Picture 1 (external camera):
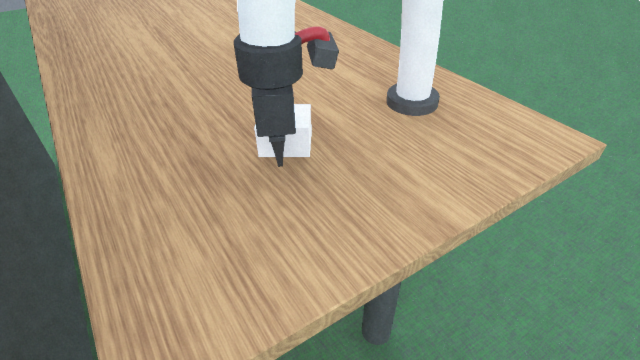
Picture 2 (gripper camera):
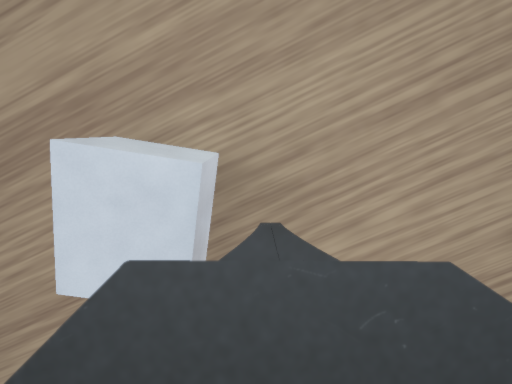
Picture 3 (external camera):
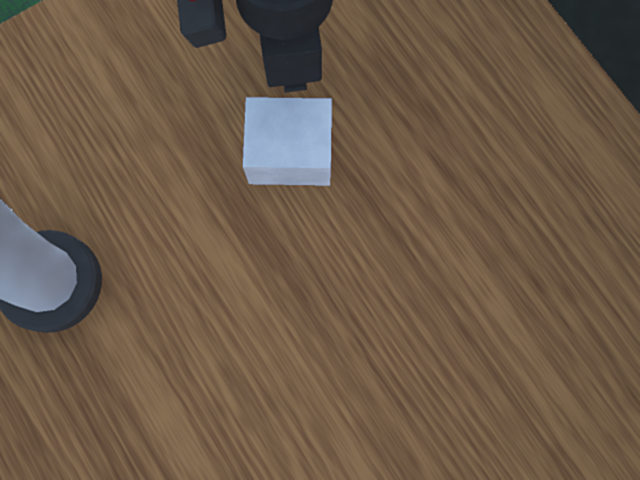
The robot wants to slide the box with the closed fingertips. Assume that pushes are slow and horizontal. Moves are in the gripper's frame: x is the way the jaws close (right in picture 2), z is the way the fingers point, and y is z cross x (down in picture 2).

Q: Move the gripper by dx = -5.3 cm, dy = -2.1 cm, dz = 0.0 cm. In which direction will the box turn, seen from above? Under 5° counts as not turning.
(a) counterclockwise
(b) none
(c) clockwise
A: a

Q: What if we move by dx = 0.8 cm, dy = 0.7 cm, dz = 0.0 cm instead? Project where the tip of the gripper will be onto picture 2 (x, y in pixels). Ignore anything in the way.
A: [282, 237]

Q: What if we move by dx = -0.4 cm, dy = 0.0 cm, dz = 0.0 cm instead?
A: [264, 227]

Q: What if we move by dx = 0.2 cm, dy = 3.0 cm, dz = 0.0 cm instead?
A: [271, 270]

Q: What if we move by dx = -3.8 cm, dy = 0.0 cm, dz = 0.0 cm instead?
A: [208, 227]
